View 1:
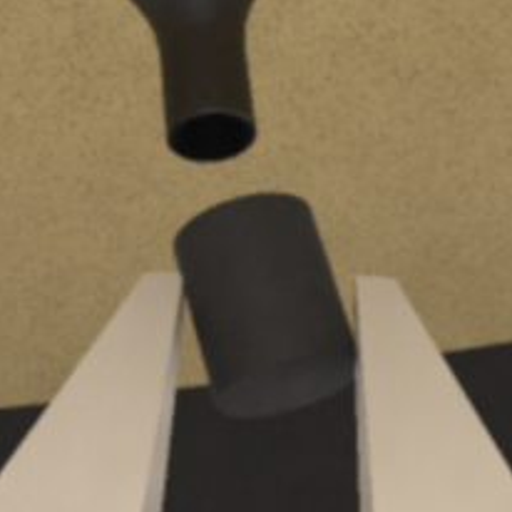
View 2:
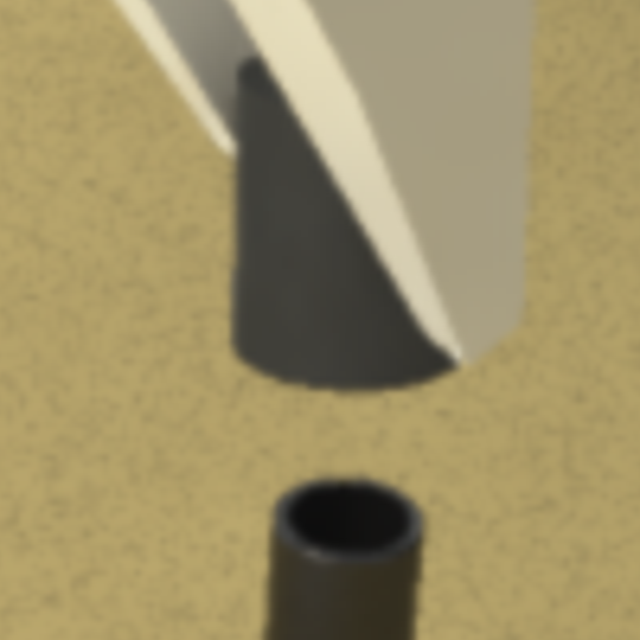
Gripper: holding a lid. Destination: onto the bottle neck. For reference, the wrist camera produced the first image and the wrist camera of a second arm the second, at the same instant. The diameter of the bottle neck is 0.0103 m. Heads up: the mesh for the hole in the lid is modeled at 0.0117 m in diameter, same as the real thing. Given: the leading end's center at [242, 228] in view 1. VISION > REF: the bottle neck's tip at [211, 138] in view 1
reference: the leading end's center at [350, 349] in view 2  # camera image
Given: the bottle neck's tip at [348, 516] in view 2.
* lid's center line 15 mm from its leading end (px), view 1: [279, 353]
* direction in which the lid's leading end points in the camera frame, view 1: [-0.25, -0.81, 0.53]
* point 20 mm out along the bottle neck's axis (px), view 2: [369, 257]
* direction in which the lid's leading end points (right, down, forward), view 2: [-0.04, 0.94, 0.34]
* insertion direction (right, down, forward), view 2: [-0.09, 0.86, 0.50]
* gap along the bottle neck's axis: 12 mm
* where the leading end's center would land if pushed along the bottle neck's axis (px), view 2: [338, 496]
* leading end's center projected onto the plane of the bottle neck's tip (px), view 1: [231, 141]

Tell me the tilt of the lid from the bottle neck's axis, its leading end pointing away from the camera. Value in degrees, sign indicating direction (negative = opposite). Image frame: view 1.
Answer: -5

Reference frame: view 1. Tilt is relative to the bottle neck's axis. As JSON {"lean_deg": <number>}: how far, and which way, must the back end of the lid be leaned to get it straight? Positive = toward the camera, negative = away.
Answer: {"lean_deg": 5}

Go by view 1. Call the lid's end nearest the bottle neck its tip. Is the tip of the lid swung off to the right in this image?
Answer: No.

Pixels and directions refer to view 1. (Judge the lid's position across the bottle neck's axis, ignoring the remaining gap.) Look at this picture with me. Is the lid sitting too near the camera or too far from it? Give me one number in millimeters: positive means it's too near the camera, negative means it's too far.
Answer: -1 mm

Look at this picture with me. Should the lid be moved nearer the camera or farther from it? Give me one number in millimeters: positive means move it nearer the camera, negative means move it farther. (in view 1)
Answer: +1 mm
